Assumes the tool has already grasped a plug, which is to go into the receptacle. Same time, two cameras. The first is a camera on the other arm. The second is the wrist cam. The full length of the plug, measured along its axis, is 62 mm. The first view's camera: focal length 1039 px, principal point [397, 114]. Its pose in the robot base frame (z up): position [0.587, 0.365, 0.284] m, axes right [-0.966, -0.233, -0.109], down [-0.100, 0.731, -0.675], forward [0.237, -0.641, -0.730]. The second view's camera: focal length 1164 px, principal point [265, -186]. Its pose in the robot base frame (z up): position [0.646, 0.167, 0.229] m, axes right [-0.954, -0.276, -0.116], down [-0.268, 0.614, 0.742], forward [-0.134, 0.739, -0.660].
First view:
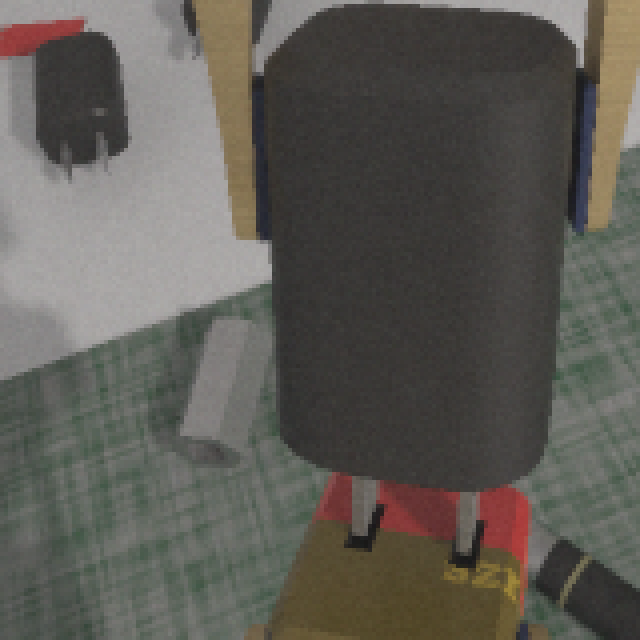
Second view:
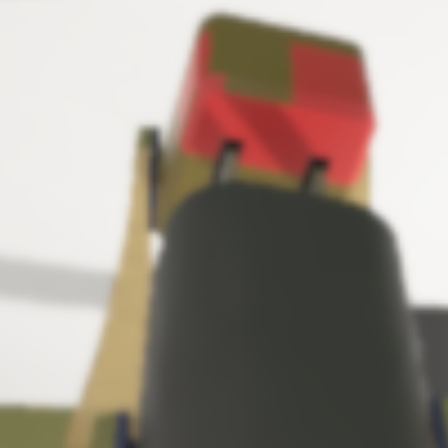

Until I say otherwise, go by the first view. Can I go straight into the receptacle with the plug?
Yes. It's lined up and straight, so push it straight in.

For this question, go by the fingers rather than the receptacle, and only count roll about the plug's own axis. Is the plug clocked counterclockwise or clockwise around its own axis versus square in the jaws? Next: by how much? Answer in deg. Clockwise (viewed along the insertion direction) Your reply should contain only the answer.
17.0 degrees clockwise
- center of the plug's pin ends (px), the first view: [415, 527]
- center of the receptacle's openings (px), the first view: [415, 533]
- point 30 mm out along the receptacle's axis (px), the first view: [420, 322]
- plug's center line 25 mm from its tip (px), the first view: [419, 352]
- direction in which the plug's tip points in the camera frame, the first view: [-0.01, 0.93, 0.36]
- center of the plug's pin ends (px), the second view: [271, 176]
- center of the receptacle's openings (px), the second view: [271, 170]
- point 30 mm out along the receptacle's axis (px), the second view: [277, 338]
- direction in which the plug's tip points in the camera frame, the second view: [-0.02, -0.38, 0.92]
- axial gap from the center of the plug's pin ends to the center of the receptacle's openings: 1.1 mm
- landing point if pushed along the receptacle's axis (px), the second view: [270, 171]
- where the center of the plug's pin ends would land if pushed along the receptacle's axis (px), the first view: [415, 534]
